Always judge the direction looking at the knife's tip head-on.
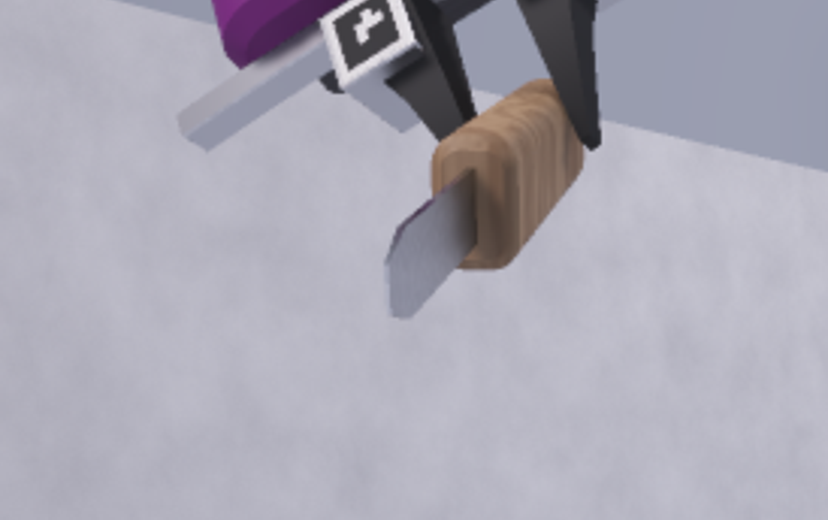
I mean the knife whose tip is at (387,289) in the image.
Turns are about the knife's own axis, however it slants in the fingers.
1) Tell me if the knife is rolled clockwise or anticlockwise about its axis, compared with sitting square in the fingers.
Clockwise
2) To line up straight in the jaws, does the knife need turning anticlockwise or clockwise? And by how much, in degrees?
31° anticlockwise
